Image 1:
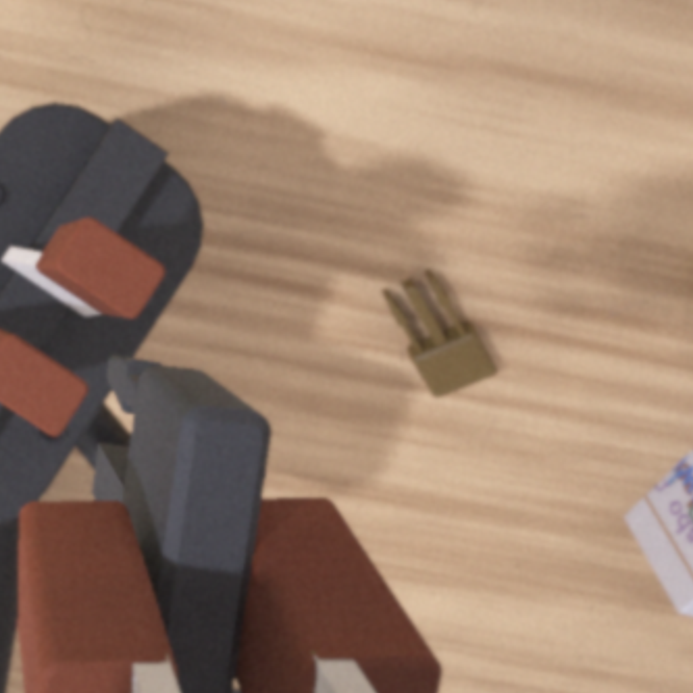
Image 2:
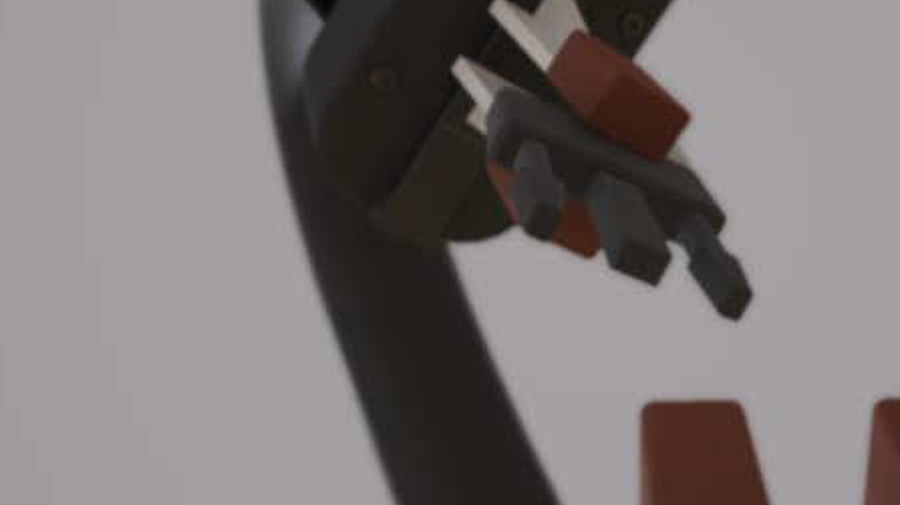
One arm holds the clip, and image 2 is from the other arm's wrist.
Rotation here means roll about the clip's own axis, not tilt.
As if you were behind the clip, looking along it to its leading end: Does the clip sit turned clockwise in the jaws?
Yes
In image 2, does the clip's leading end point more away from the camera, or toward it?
Toward
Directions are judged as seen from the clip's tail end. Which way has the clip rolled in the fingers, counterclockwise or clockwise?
Clockwise
